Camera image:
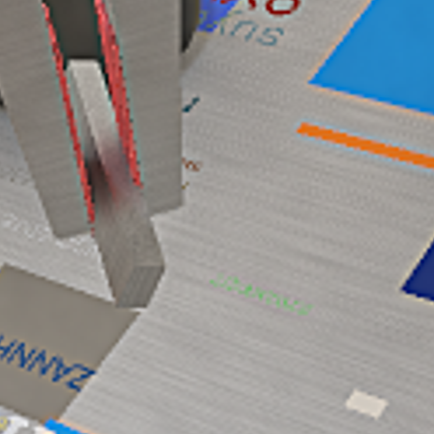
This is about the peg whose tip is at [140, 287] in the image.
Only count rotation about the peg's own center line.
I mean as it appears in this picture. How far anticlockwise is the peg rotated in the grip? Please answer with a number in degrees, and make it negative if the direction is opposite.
-25
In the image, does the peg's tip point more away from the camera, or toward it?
toward
